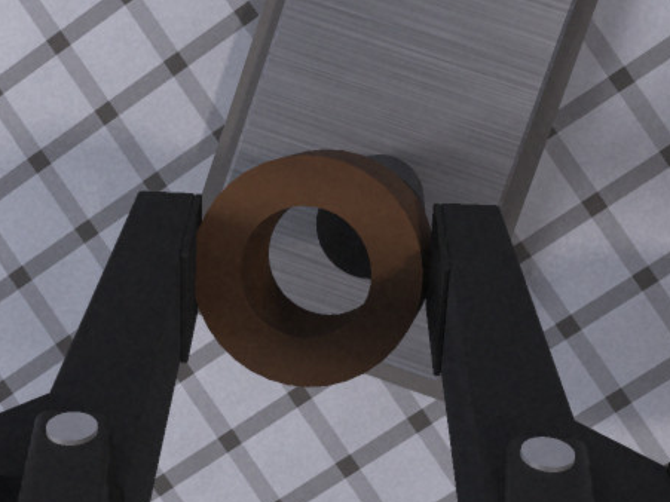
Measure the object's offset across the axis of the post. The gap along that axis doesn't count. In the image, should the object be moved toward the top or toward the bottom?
Top

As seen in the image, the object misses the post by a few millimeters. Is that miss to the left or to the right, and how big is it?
To the left, 5.5 mm

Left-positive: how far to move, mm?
-5.5 mm

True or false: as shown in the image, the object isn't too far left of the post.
False

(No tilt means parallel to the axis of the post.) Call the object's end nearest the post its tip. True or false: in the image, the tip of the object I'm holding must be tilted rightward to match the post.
False
